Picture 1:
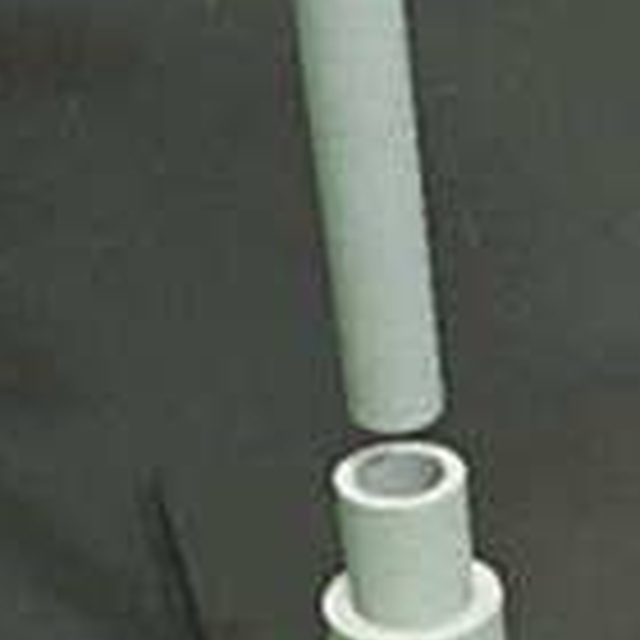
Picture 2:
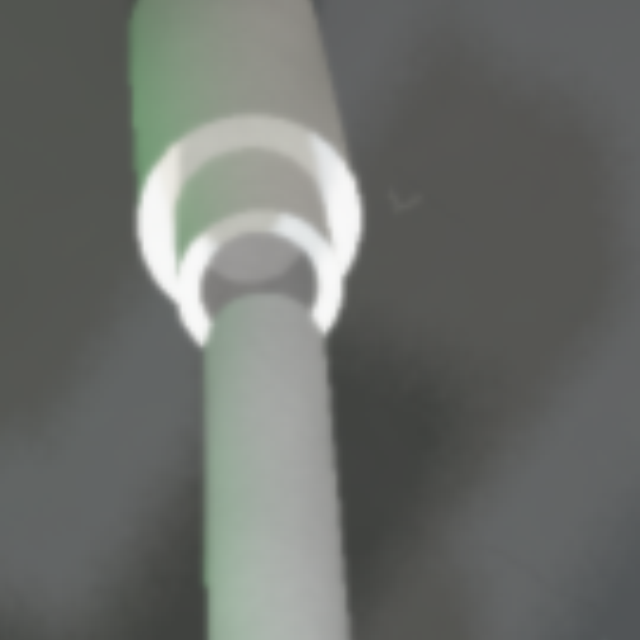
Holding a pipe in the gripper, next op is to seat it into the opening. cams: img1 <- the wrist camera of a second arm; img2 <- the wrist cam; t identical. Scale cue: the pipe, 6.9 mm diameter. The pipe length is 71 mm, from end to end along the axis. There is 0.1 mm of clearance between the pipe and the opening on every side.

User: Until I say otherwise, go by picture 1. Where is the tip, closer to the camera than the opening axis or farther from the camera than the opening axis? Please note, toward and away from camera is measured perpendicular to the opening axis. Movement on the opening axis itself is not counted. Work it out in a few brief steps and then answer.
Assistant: Picture 1: tip at (395, 405), opening at (400, 474)
Picture 2: tip at (264, 347), opening at (259, 288)
Let g be the gap along the axis, d the offset away from picture 1's camera, and s the offset to the right in picture 1
s ≈ 0.2 mm
In picture 1 it looks 5.1 mm out along the axis: 0.86 g + 0.51 d = 5.1
In picture 2 it looks 3.3 mm out along the axis: 0.36 g - 0.86 d + 0.37 s = 3.3
Solving: g = 6.5 mm, d = -1.0 mm
Answer: Closer

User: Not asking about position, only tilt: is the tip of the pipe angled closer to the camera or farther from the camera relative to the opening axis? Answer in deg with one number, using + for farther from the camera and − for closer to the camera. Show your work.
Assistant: If it were straight, the pipe would be seen about 61° from end-on
It's seen about 56° from end-on
Its back end leans 61 - 56 = 5° closer to the camera, so its tip points farther from the camera
Answer: 5

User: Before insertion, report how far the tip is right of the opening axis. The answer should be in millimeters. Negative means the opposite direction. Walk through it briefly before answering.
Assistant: Tip at (395, 405), opening at (400, 474)
Gap along the axis ≈ 6.6 mm
Pushed straight in, it lands at (403, 481)
Its miss has a component of 2.9 px right
Scale that way ≈ 13.46 px/mm
Offset = 2.9 / 13.46 = 0.2 mm
Answer: 0.2
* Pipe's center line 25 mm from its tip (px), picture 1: (360, 101)
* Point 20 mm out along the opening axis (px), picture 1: (374, 235)
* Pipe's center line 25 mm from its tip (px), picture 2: (275, 574)
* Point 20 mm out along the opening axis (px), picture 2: (278, 425)
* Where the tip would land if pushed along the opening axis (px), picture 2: (258, 305)

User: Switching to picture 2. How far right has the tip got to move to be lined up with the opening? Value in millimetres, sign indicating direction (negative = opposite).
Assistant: 0.2

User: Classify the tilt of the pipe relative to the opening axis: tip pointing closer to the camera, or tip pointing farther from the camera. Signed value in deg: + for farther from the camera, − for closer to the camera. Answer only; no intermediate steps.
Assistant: -5

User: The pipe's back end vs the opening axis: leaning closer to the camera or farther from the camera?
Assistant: Farther
